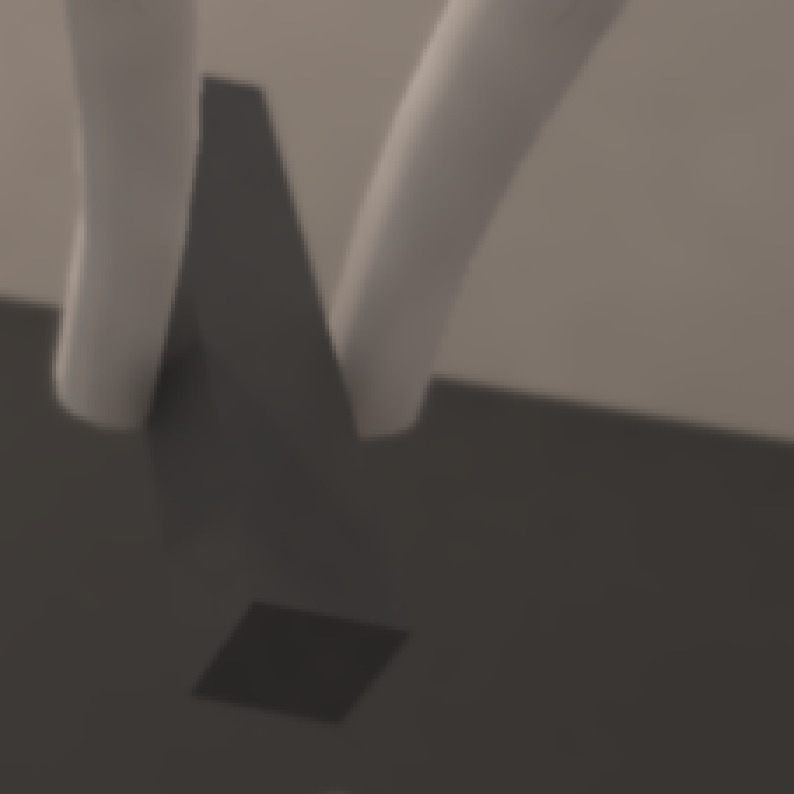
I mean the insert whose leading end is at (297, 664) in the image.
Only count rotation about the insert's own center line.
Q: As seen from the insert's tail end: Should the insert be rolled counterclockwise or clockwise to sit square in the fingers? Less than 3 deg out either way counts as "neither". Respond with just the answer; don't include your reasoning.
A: Clockwise
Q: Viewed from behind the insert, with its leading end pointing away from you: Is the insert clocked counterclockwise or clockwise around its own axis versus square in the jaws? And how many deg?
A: Counterclockwise, 13.3 deg
